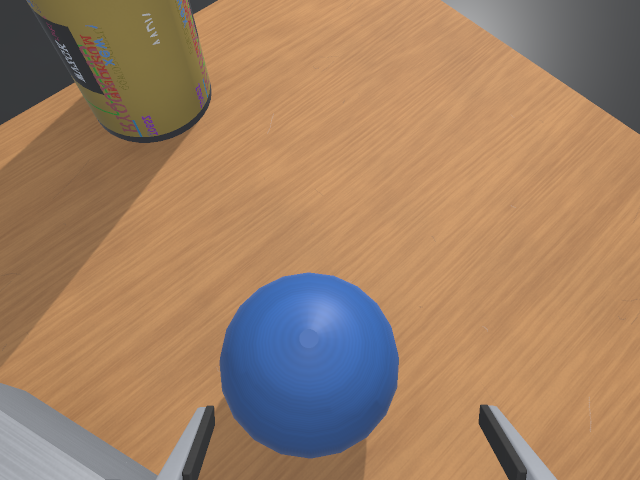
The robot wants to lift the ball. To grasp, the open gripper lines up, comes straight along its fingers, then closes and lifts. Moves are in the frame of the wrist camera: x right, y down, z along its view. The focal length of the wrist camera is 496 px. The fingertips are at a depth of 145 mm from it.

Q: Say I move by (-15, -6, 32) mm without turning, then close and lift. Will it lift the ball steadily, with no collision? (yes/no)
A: yes

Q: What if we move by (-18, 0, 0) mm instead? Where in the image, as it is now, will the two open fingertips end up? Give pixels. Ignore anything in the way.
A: (151, 414) and (415, 413)

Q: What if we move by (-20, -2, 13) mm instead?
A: (160, 395) and (403, 394)

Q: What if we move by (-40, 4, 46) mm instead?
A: (136, 382) and (337, 381)

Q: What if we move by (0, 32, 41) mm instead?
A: (238, 463) and (443, 462)

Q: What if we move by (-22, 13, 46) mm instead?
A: (183, 405) and (383, 404)

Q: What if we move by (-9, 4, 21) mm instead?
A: (202, 404) and (432, 403)
